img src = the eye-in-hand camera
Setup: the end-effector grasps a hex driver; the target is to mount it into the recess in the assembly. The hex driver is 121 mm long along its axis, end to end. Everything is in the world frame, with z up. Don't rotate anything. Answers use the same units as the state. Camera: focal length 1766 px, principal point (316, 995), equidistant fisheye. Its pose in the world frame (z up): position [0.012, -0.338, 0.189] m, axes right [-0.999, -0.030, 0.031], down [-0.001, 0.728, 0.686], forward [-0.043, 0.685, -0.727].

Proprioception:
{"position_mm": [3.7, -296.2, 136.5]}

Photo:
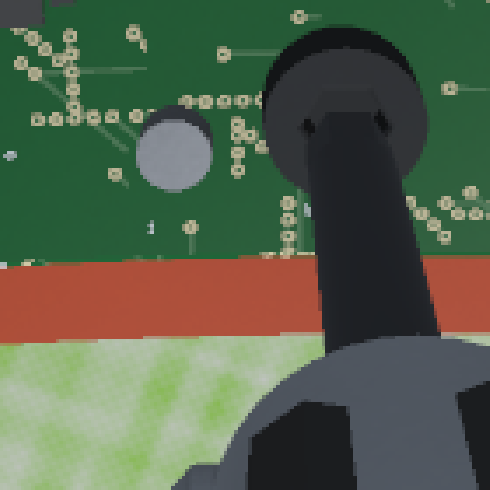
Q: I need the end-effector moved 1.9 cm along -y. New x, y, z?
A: [3.7, -315.2, 136.5]
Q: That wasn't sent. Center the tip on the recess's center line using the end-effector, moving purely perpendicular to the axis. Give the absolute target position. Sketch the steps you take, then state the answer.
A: Now at [3.7, -296.2, 136.5]
Move by [-0.1, 0.1, 0.0]
x: 3.7 - 0.1 = 3.6
y: -296.2 + 0.1 = -296.1
z: 136.5 + 0.0 = 136.5
Answer: [3.6, -296.1, 136.5]
